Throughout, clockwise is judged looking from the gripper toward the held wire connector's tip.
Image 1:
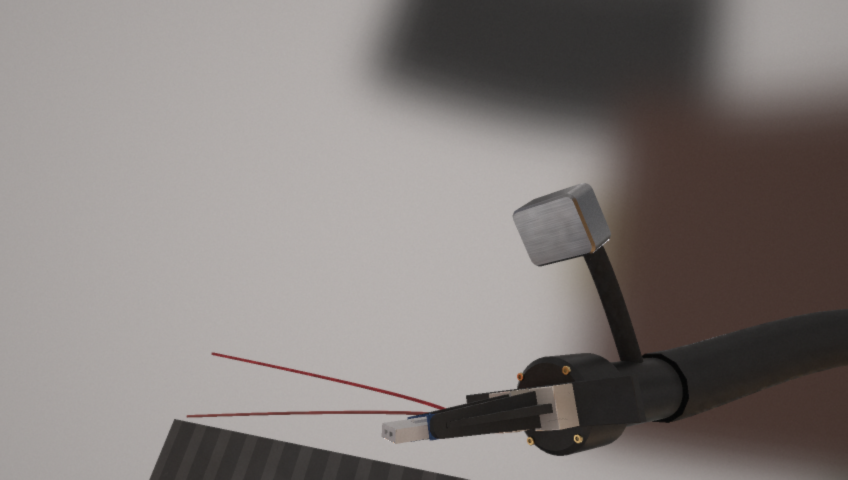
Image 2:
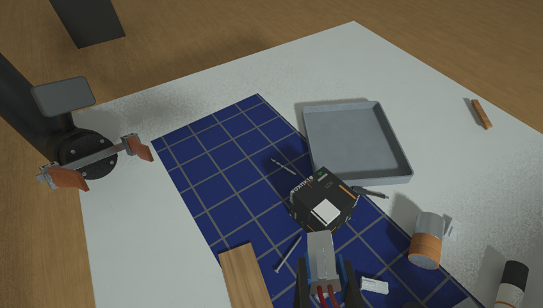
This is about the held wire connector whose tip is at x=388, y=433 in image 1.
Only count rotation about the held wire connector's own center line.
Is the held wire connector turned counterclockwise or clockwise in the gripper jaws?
counterclockwise
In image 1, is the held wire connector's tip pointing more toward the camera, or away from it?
toward
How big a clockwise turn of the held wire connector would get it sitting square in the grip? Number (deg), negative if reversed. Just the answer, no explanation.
+17
